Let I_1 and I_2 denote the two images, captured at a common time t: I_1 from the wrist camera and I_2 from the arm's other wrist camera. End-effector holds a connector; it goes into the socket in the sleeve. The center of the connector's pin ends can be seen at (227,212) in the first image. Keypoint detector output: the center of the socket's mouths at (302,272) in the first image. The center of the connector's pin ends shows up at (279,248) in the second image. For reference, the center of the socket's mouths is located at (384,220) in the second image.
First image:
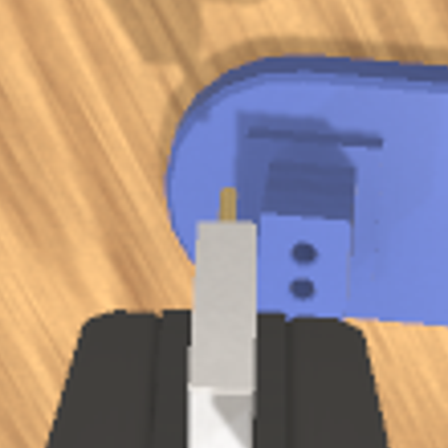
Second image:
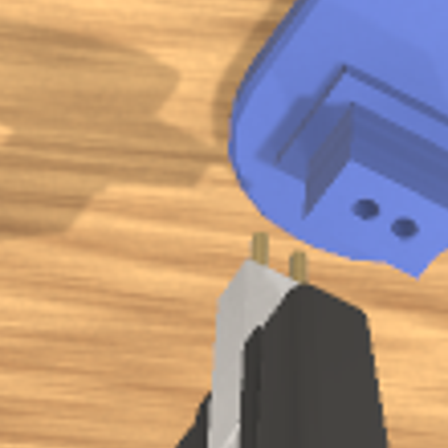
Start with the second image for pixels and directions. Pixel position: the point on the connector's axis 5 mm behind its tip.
(278,285)
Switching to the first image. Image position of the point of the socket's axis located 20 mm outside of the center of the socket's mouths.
(279,436)
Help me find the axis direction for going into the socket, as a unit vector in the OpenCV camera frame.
[0.09, -0.45, 0.89]
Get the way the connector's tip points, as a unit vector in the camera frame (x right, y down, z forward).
[0.00, -0.45, 0.89]
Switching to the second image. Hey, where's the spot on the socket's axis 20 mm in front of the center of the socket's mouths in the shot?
(378,396)
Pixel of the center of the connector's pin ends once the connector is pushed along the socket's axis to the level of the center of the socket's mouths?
(280,239)
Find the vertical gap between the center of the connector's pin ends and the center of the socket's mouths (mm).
1.1
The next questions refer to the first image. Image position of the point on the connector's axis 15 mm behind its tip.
(223,330)
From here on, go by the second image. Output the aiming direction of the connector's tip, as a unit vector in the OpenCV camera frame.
[0.00, -0.45, 0.89]
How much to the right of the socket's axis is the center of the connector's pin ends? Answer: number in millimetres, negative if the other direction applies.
-8.1
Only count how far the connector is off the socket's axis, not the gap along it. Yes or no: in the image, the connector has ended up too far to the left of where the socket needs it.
Yes
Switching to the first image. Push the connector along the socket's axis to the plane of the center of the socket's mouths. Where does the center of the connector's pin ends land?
(229,204)
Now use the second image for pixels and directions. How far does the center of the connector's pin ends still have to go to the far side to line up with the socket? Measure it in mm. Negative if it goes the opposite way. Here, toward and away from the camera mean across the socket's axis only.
-2.6
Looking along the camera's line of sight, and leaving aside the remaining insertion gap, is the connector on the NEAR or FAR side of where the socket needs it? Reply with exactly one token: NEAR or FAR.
FAR
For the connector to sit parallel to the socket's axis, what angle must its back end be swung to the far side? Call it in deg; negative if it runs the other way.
4.9
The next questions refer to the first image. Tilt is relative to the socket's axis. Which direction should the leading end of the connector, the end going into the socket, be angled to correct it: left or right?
right
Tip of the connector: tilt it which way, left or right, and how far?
5.4° to the right
